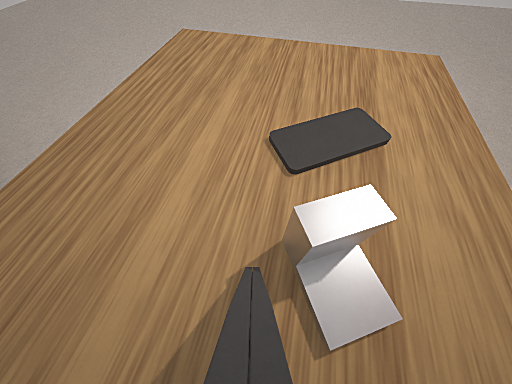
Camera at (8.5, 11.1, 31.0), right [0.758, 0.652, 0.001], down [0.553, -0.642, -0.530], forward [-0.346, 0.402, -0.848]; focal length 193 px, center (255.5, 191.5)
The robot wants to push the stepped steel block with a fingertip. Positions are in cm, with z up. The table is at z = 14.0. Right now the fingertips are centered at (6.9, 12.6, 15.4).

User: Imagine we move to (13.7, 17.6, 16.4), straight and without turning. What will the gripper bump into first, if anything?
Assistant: Nothing
